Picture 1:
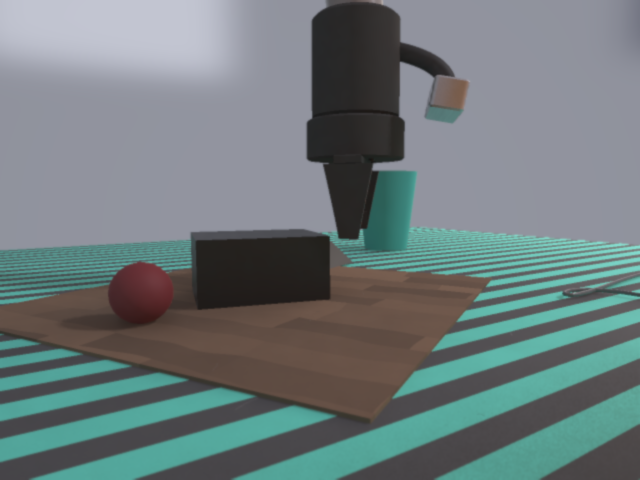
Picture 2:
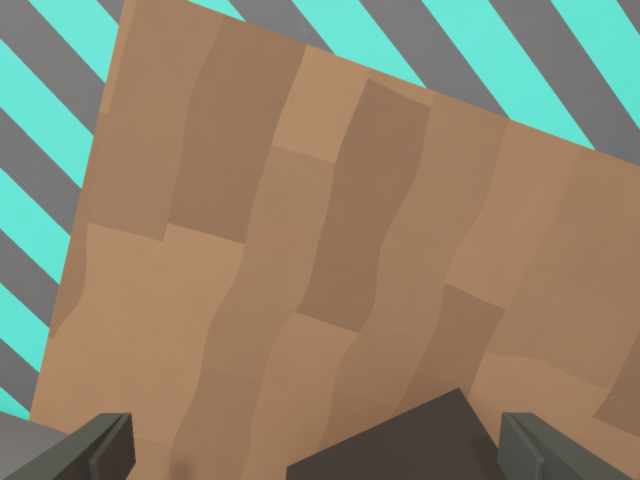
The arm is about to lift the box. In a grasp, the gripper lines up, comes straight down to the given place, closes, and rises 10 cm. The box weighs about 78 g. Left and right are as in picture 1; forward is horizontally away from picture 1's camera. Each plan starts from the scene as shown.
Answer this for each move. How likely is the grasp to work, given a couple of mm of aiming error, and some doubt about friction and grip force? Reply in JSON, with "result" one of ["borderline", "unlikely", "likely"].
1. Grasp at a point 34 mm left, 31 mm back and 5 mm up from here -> {"result": "unlikely"}
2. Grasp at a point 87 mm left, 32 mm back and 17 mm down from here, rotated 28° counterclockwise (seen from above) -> {"result": "likely"}
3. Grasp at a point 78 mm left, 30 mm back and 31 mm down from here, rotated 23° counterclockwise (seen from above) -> {"result": "likely"}
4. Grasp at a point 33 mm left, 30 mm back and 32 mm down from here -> {"result": "unlikely"}
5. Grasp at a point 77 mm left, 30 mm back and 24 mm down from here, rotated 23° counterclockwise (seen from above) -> {"result": "likely"}
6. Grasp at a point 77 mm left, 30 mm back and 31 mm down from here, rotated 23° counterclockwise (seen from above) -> {"result": "likely"}
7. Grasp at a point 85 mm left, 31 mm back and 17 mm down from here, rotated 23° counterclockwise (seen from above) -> {"result": "likely"}
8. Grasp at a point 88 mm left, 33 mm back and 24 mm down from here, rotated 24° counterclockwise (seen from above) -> {"result": "likely"}
